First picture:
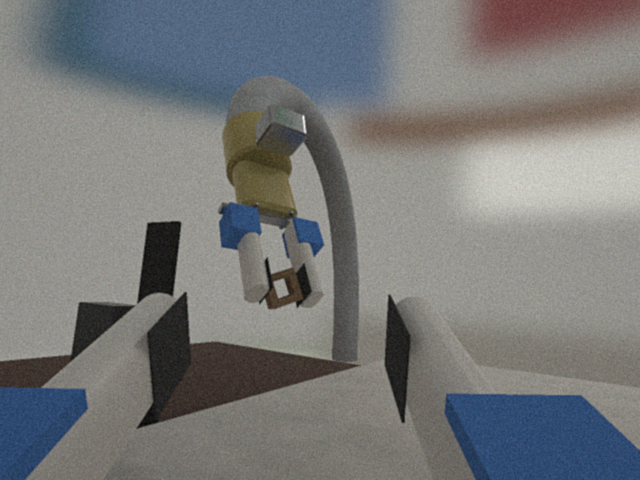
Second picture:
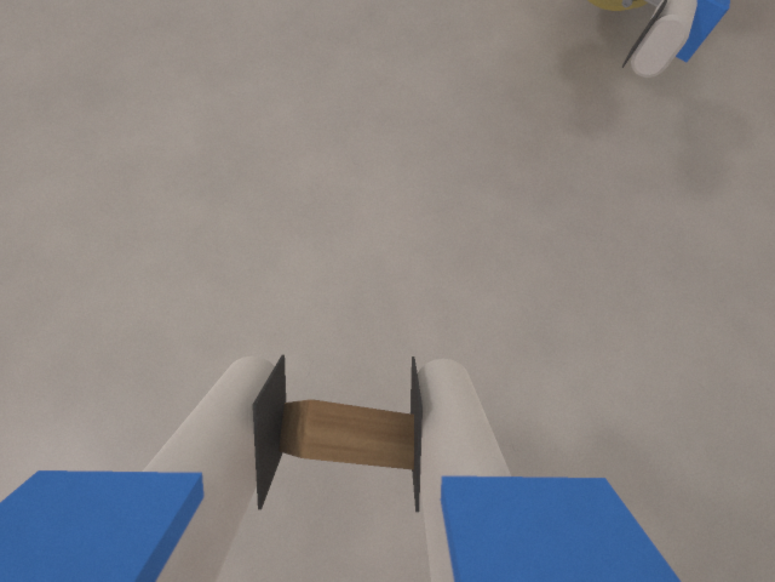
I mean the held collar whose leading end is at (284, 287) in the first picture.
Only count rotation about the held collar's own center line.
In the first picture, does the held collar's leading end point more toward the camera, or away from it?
toward
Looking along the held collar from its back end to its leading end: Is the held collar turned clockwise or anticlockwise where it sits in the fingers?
clockwise
